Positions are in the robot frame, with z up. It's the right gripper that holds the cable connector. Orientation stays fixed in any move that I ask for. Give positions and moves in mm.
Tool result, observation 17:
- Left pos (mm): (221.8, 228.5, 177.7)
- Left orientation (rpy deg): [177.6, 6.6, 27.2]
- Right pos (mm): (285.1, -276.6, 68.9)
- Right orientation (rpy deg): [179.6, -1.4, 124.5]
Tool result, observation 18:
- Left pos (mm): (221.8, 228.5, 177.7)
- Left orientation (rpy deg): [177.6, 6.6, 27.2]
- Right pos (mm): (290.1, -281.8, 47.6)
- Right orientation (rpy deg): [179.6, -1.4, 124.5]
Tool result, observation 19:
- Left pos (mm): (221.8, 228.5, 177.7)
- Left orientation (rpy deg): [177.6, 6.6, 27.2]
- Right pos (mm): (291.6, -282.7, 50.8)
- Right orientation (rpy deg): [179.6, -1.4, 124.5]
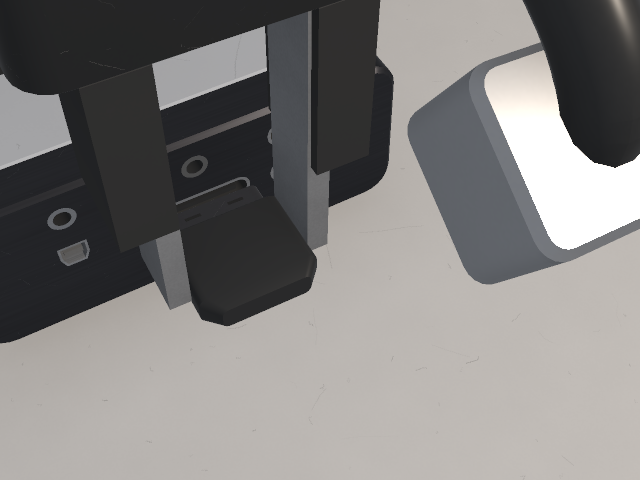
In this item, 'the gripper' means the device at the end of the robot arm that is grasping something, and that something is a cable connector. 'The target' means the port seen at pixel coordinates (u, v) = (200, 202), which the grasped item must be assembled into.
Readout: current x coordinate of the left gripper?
221.8
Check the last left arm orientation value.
[177.6, 6.6, 27.2]
